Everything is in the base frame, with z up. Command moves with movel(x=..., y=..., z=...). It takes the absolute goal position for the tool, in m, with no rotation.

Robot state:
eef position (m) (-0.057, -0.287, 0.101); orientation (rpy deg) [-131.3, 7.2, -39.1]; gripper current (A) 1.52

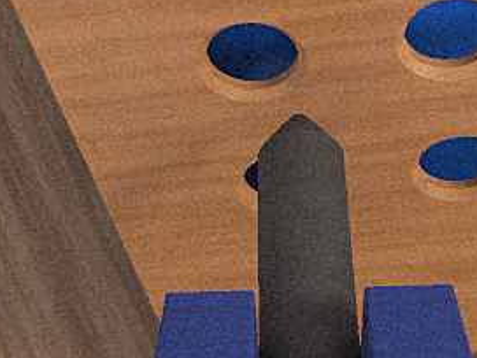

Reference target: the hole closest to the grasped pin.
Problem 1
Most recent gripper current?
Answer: 1.52 A
